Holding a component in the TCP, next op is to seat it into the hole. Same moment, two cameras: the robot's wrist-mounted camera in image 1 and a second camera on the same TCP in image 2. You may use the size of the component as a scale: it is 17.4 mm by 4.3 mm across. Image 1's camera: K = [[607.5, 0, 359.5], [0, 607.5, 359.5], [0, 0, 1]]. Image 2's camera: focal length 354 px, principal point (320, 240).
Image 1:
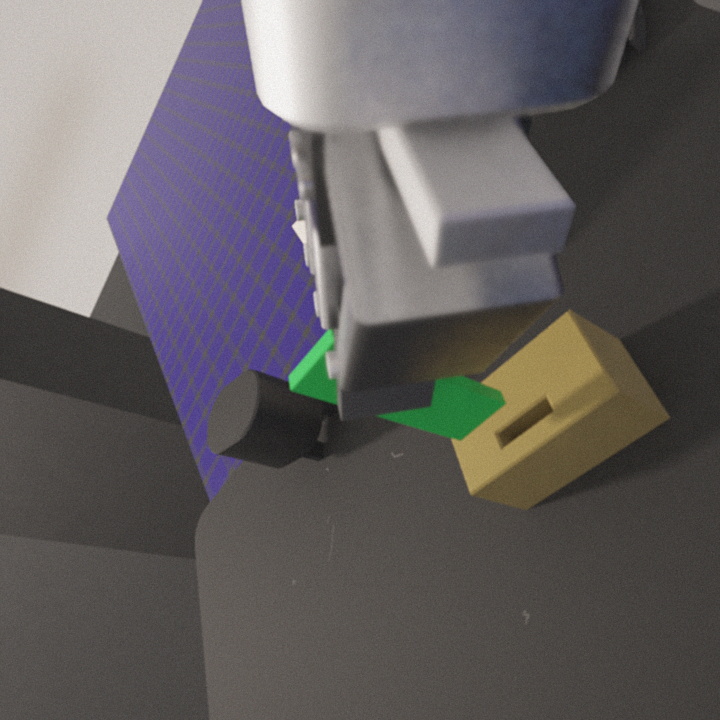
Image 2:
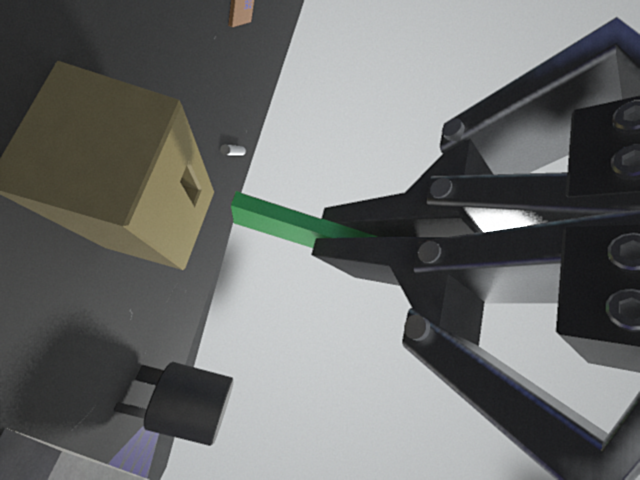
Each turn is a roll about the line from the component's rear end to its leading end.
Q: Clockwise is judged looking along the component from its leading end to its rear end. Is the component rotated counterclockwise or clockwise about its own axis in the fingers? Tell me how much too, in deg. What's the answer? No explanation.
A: 0°
